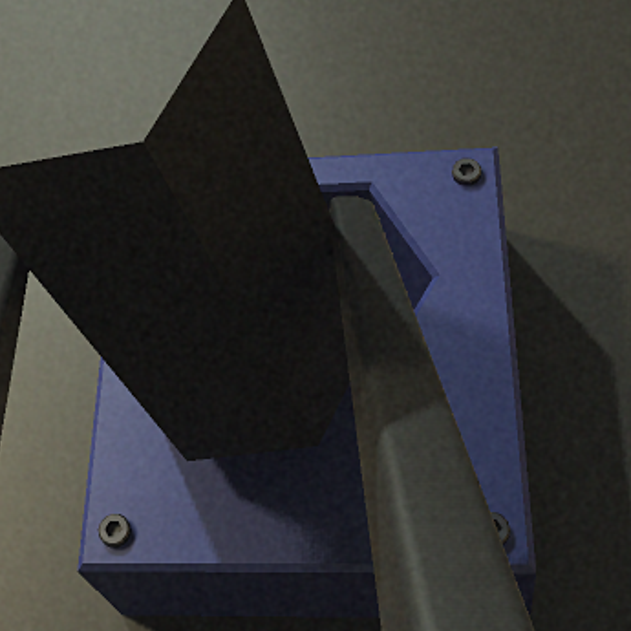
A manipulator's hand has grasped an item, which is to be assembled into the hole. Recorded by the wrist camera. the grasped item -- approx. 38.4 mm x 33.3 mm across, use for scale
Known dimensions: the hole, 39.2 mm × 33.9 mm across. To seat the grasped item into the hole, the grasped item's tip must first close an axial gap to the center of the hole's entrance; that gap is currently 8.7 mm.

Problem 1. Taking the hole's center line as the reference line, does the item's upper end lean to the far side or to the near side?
Far side

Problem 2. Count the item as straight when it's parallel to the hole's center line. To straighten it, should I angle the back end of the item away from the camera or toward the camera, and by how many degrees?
Toward the camera, 3 degrees

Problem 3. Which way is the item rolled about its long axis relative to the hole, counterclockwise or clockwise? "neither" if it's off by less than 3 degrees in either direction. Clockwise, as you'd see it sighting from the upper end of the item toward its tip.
Counterclockwise

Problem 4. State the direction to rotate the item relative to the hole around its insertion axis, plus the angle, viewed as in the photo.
clockwise, 4°

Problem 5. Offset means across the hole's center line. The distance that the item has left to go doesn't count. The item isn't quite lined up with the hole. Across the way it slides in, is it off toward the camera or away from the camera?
toward

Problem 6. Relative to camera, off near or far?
Near

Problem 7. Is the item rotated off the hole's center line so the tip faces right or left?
Right
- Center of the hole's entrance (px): (309, 279)
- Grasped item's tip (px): (249, 347)
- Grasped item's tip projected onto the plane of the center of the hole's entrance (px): (257, 370)
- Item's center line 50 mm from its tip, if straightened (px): (182, 170)
